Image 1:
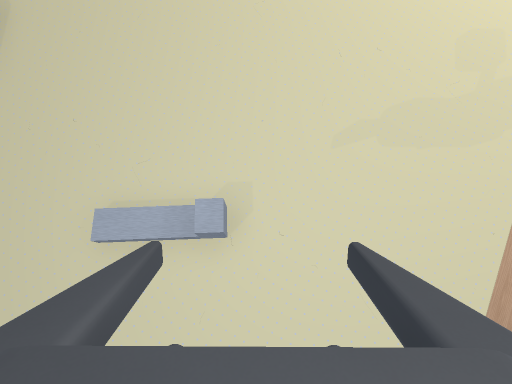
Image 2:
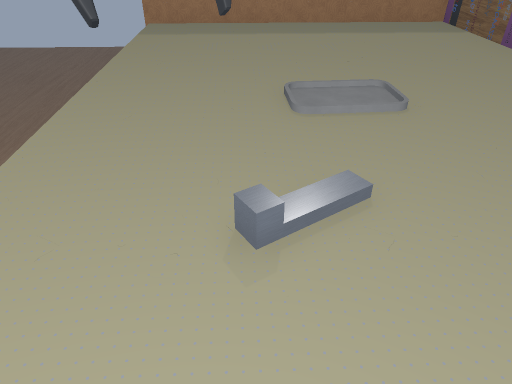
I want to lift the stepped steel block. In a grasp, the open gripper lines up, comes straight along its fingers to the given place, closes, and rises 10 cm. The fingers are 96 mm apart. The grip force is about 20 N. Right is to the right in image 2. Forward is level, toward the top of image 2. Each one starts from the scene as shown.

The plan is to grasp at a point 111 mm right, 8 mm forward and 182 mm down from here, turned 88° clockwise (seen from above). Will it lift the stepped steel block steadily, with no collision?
Yes.

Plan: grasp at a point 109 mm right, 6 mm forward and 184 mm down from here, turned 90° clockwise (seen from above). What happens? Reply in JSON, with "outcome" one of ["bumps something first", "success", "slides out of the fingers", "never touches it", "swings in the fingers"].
{"outcome": "success"}

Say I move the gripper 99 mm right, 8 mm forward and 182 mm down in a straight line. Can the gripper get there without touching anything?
No.

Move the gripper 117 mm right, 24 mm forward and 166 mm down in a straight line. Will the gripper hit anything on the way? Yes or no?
Yes
